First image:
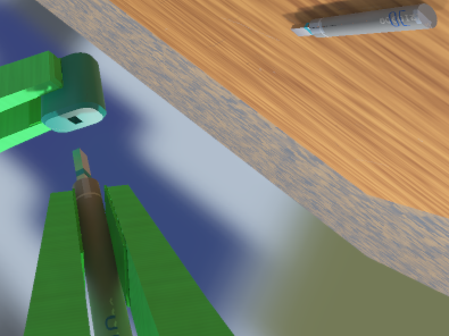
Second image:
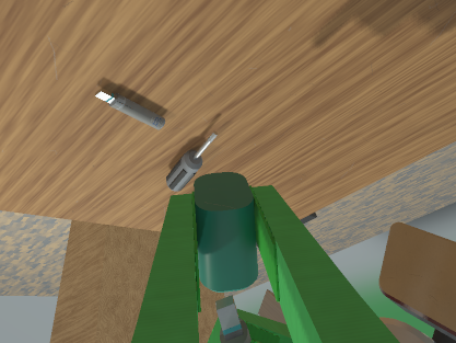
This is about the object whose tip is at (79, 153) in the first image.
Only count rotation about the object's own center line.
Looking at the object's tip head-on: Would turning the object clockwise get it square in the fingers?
no
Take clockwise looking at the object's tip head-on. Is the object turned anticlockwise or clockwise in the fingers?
clockwise
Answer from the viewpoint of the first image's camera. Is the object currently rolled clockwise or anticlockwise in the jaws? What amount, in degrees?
28.4° anticlockwise
